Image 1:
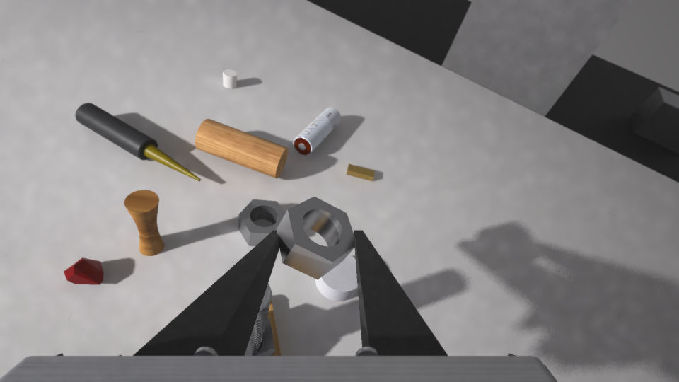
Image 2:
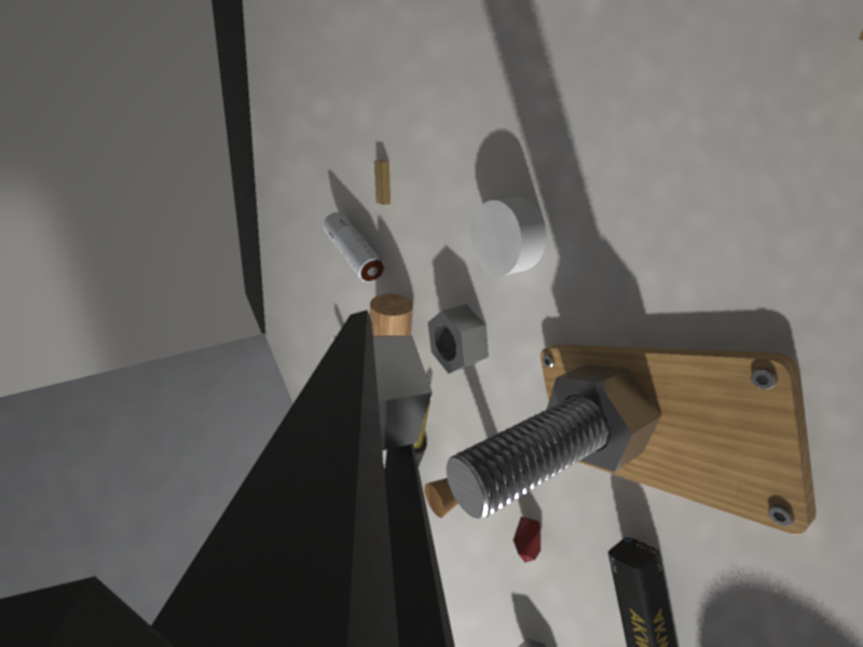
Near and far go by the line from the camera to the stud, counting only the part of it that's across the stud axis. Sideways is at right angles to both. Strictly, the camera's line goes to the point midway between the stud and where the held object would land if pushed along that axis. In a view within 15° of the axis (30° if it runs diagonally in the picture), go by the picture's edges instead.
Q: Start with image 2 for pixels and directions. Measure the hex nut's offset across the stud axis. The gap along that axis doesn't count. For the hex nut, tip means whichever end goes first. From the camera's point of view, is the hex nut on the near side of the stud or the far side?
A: The far side.
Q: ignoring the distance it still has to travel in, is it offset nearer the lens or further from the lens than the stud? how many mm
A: further from the lens, 4 mm
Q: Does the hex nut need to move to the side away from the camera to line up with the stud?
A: No
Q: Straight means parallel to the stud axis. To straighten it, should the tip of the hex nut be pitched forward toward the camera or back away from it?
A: The tip should be pitched forward toward the camera.
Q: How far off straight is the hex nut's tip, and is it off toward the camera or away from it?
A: 8°, away from the camera
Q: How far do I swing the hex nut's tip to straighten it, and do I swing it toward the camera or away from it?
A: 8°, toward the camera
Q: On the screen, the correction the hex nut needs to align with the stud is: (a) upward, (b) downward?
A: (b) downward
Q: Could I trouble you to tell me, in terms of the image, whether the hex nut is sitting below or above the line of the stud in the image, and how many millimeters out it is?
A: Above, 35 mm
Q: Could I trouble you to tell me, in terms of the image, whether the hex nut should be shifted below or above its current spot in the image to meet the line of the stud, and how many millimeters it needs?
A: Below, 35 mm
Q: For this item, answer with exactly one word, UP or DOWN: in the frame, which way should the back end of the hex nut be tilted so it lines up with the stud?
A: DOWN
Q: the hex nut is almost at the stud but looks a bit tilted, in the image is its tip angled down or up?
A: its tip is angled down.
